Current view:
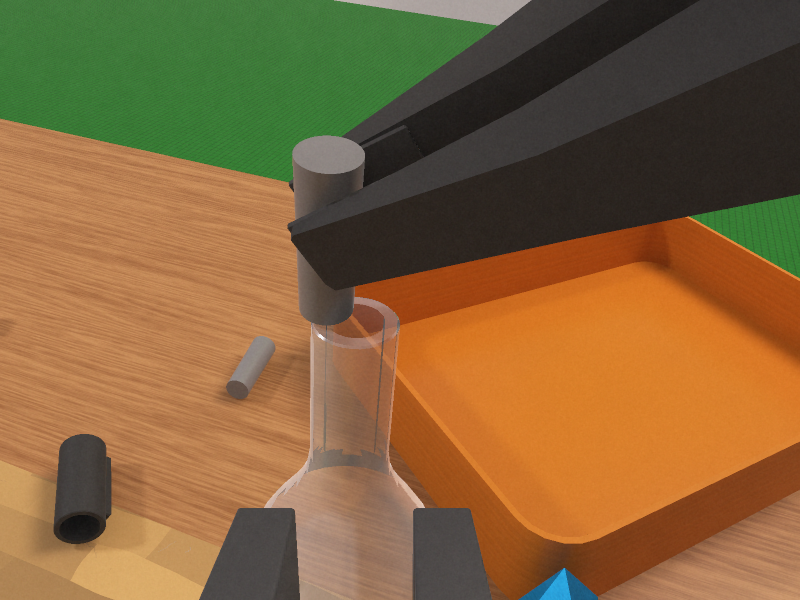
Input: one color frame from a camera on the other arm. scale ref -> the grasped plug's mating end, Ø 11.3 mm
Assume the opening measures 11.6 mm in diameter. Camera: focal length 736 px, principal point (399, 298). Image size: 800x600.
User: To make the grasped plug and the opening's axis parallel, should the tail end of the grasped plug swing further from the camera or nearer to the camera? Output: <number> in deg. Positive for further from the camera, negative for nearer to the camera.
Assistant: 9
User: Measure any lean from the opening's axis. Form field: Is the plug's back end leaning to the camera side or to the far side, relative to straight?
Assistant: The back end leans 9° to the camera side.
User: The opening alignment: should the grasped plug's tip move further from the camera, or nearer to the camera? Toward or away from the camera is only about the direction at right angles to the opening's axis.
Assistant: Nearer
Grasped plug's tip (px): (326, 306)
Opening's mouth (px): (355, 320)
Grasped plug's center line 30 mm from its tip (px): (328, 176)
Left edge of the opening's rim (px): (326, 319)
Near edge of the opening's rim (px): (355, 338)
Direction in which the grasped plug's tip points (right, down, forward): [-0.08, 0.74, 0.67]
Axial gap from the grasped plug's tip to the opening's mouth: 2.0 mm
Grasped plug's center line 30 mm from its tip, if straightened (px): (329, 163)
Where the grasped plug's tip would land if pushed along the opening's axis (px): (326, 314)
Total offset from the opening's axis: 6.0 mm
